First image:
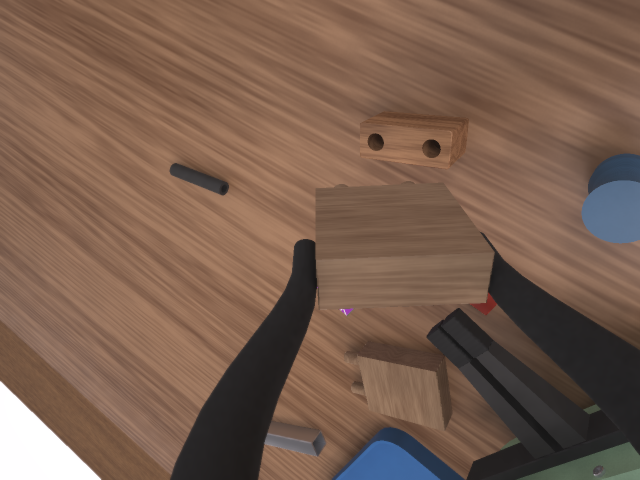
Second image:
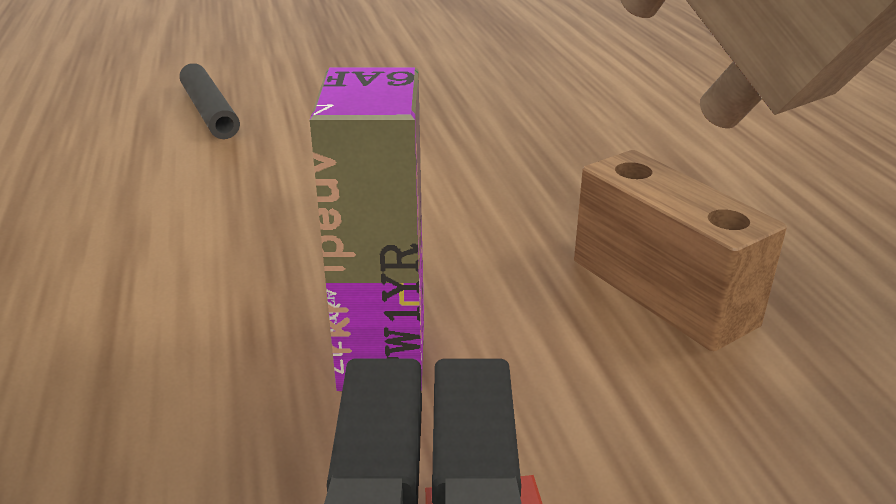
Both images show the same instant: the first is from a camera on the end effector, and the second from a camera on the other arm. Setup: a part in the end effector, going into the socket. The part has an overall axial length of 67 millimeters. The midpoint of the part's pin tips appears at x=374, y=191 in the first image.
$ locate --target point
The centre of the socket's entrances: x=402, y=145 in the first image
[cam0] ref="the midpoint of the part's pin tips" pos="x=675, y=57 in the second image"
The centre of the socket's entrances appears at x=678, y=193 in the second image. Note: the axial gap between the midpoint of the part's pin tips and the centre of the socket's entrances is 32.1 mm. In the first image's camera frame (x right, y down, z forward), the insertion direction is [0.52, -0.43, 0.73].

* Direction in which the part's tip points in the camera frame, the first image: [-0.01, -0.47, 0.88]
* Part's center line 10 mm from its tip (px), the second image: x=707, y=18
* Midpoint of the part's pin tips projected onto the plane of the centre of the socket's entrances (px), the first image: x=405, y=166

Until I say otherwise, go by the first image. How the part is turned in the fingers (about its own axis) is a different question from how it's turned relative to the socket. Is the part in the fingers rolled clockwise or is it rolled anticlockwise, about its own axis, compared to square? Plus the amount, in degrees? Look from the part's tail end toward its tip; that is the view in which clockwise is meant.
0°
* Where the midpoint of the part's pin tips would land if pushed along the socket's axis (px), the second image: x=652, y=210
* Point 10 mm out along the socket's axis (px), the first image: x=393, y=151
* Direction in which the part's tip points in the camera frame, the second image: [-0.31, 0.48, 0.82]

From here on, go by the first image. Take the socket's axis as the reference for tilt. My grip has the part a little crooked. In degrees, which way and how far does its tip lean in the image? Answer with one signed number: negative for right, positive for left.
32°

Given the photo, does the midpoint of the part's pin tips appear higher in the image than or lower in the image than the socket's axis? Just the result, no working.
Lower
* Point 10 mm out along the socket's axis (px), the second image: x=685, y=150

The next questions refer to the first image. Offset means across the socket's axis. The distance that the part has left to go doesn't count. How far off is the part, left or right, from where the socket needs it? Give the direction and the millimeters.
2.3 mm right

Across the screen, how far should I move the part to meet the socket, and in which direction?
2.3 mm to the left

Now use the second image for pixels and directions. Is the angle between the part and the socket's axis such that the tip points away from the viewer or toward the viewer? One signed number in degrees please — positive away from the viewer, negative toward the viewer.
21
